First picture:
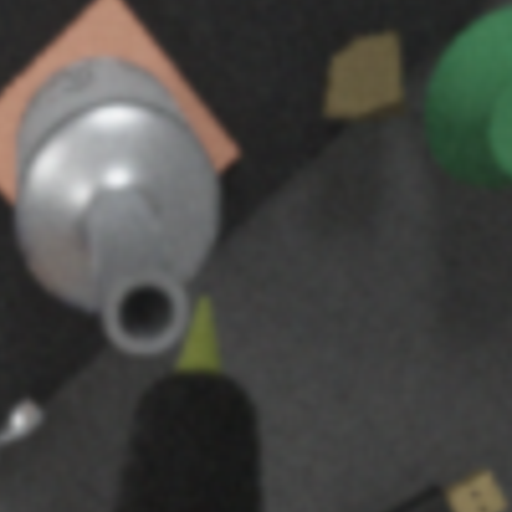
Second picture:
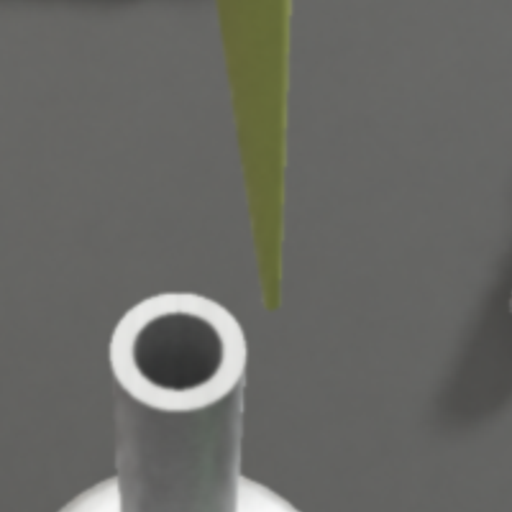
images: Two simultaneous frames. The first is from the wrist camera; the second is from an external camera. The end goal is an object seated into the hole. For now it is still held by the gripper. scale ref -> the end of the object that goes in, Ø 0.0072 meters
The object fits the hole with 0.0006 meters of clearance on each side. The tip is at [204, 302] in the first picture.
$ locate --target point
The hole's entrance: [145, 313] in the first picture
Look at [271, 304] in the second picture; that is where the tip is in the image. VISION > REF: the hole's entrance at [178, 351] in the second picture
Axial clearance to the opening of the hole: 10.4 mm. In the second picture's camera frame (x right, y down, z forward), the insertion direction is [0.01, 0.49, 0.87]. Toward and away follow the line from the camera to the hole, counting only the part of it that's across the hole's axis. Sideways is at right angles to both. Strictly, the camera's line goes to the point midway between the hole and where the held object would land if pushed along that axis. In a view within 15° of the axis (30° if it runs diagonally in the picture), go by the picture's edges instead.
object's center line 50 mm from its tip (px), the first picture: [194, 426]
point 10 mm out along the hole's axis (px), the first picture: [152, 335]
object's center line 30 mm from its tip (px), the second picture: [256, 54]
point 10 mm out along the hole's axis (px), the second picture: [178, 293]
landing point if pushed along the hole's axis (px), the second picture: [267, 364]
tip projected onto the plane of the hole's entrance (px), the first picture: [195, 280]
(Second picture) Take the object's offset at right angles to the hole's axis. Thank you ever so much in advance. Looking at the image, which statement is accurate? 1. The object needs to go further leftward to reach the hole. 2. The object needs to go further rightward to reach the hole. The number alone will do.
1
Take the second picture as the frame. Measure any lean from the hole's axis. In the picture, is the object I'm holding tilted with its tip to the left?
No
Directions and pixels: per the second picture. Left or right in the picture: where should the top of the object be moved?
Right
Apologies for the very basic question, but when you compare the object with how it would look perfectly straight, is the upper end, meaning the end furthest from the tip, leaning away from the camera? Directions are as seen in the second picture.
Yes
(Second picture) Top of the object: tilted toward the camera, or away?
Away
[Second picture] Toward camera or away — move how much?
1.1 mm away from the camera.
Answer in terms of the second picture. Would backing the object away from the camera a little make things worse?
No
